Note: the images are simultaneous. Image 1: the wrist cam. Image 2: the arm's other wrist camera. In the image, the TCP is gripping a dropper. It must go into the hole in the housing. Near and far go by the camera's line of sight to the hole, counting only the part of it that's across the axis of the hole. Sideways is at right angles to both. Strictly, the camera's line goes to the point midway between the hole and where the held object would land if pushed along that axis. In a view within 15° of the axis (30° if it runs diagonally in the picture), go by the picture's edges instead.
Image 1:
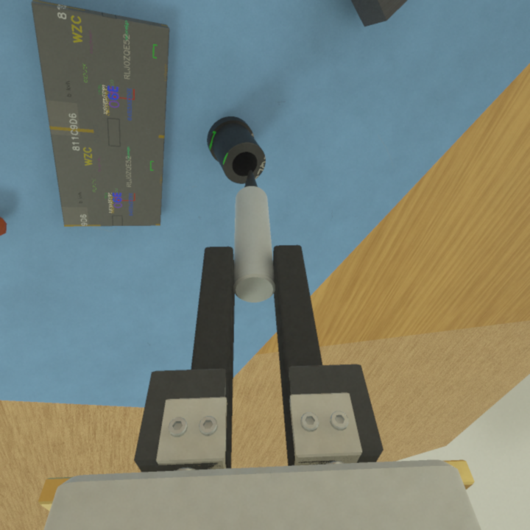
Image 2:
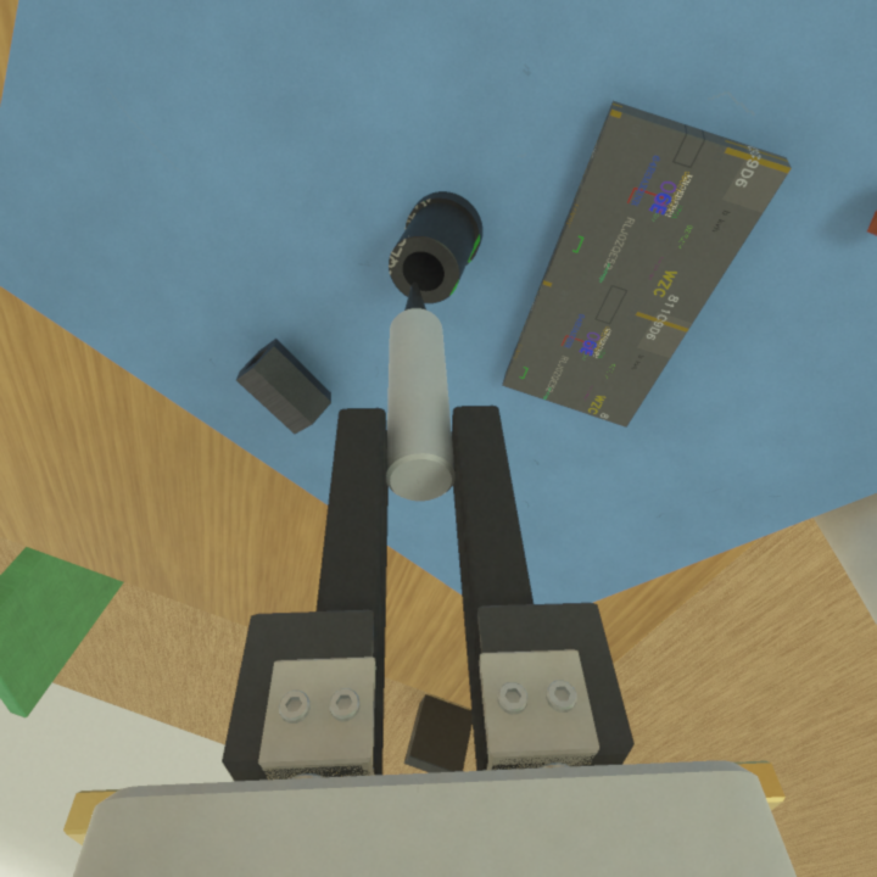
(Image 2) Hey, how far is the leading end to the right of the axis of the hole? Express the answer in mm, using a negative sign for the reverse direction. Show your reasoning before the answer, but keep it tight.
Leading end at [414, 284], hole at [423, 271]
Gap along the axis ≈ 10.2 mm
Pushed straight in, it lands at [421, 271]
Its miss has a component of 1.5 px to the left
Scale that way ≈ 2.67 px/mm
Offset = 1.5 / 2.67 = 0.6 mm
Answer: -0.6
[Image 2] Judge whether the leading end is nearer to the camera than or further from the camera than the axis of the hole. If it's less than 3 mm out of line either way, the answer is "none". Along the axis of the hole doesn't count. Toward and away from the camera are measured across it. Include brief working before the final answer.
Image 2: leading end at [414, 284], hole at [423, 271]
Image 1: leading end at [250, 171], hole at [244, 164]
Let g be the gap along the axis, d the offset away from image 2's camera, and s the offset to the right in image 2
s ≈ -0.6 mm
In image 2 it looks 5.6 mm out along the axis: 0.53 g + 0.85 d = 5.6
In image 1 it looks 5.6 mm out along the axis: 0.52 g - 0.52 d - 0.68 s = 5.6
Solving: g = 10.2 mm, d = 0.2 mm
Answer: none
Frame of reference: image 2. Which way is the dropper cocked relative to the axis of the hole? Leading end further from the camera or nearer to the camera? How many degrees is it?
7° further
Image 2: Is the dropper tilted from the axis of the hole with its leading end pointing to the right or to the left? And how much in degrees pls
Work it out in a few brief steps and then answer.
Leading end at [414, 284]
50 mm back along its center line: [417, 366]
If it were straight, that would be at [372, 364]
The difference has a component of 40.4 px to the right
At about 3.26 px/mm, that's 40.4 / 3.26 = 12.4 mm
Its rear end leans asin(12.4 / 50) = 14° that way, so its leading end points to the left
Answer: 14° left
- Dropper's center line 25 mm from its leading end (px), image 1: [251, 194]
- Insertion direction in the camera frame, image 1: [-0.32, -0.65, 0.69]
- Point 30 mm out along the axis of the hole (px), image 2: [401, 313]
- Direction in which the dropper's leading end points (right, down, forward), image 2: [-0.04, -0.68, 0.73]
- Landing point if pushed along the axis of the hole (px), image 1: [245, 164]
